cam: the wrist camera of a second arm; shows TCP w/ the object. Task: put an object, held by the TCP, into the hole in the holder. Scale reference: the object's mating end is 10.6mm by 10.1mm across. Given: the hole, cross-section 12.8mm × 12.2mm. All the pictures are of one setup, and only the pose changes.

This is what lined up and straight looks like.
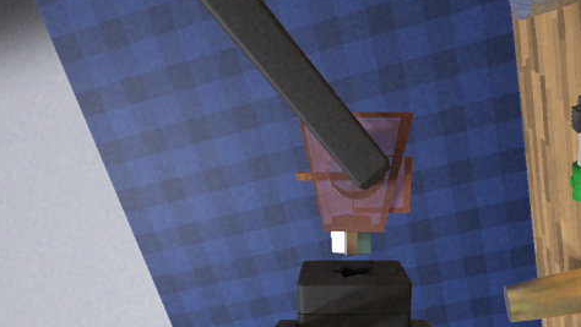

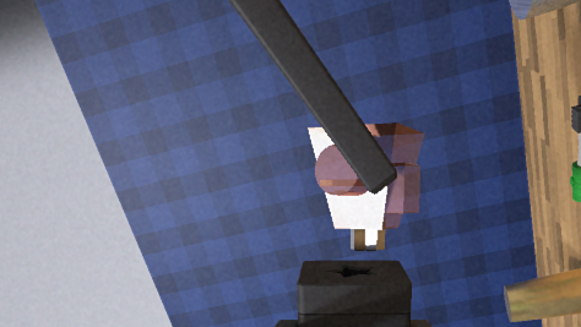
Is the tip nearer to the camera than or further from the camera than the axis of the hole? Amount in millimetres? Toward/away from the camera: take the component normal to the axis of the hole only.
18.8 mm further

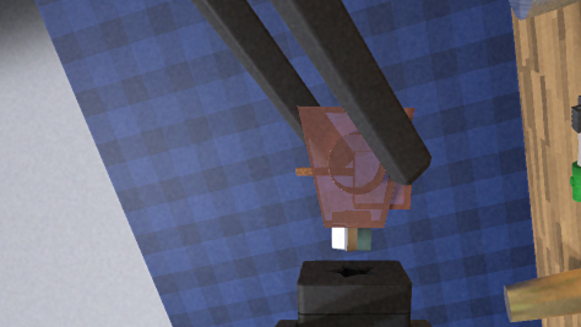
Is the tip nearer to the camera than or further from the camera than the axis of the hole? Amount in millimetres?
0.1 mm further

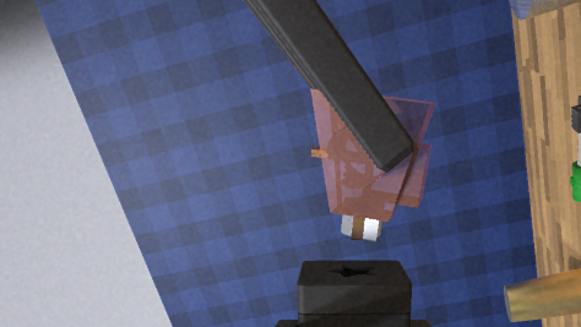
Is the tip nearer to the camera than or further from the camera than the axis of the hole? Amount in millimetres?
0.1 mm nearer

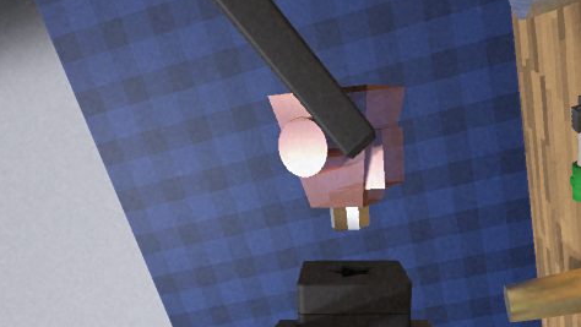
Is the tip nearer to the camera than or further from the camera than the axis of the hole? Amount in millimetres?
5.0 mm further

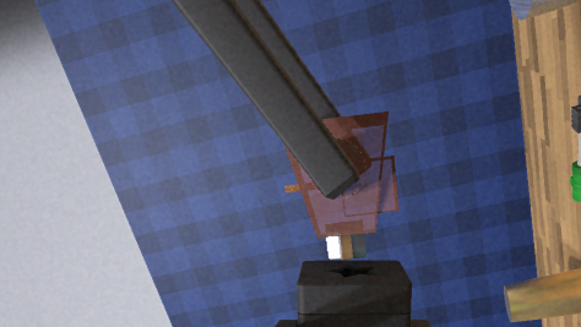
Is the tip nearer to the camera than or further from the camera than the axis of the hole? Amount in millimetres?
1.5 mm further

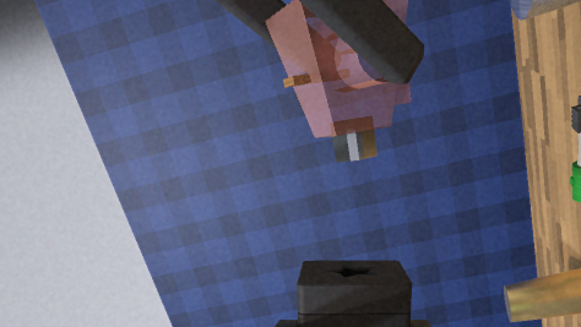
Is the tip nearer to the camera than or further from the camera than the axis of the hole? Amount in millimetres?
1.8 mm further

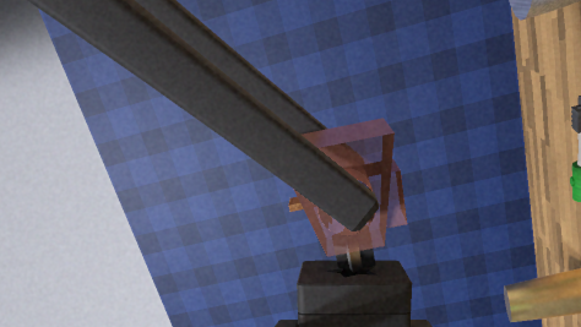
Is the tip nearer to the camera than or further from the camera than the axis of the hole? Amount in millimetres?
1.6 mm further
